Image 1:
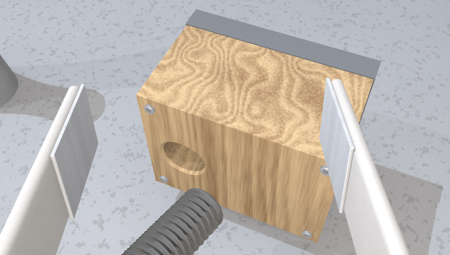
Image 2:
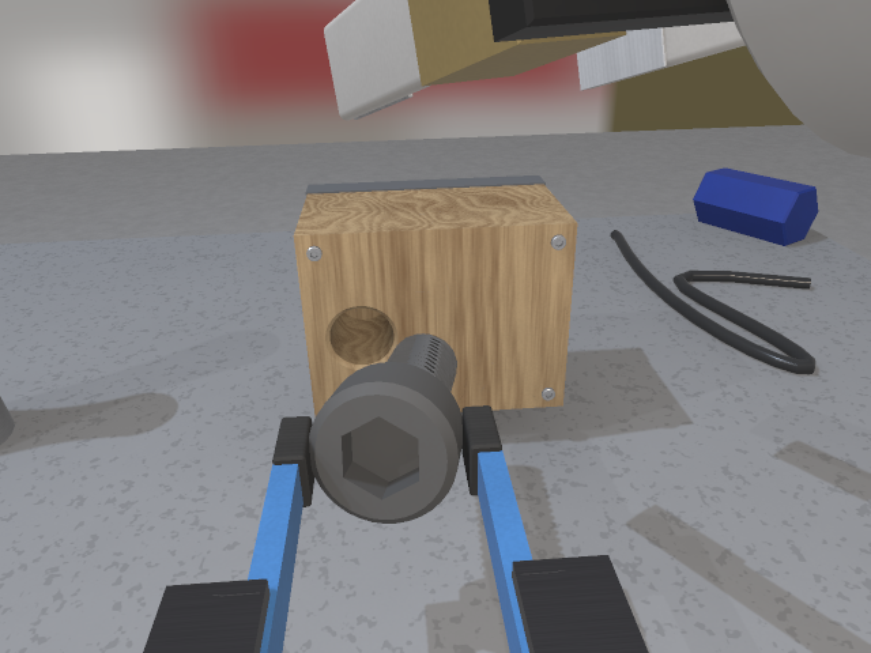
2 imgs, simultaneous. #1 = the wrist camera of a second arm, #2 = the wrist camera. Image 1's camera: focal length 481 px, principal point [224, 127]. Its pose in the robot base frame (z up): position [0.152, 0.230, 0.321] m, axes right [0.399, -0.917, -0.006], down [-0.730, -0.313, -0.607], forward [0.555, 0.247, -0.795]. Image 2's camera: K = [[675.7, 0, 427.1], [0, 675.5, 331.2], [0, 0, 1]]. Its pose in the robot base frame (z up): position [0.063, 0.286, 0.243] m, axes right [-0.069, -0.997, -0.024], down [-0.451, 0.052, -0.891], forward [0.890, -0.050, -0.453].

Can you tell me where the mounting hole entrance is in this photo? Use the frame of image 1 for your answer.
[182, 158]

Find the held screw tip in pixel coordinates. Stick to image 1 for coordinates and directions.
[204, 206]

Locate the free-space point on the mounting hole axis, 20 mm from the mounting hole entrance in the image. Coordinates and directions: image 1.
[161, 195]

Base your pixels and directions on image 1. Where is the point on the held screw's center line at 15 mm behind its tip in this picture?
[182, 229]

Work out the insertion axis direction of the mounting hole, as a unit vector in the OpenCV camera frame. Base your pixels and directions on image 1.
[0.40, -0.73, 0.55]

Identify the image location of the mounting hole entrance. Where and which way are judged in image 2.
[361, 338]

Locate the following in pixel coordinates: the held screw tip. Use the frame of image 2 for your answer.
[424, 364]

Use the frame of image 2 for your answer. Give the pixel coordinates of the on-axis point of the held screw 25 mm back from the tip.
[411, 392]

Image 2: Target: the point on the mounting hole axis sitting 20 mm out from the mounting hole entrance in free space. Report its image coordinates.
[360, 370]

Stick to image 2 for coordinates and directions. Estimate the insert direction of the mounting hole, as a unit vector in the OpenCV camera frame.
[-0.07, -0.45, 0.89]

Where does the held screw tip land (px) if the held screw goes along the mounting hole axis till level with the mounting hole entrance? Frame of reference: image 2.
[420, 338]

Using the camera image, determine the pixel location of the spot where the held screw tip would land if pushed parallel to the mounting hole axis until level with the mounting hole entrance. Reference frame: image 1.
[221, 174]

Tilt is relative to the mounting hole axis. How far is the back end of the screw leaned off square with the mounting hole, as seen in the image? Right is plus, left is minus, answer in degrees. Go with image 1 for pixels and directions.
-14°

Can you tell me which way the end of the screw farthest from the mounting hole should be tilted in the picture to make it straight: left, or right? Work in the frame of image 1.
Right

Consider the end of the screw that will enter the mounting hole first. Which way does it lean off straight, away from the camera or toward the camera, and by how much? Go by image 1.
Away from the camera, 10°

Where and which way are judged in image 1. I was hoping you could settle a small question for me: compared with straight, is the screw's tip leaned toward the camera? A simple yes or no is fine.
No
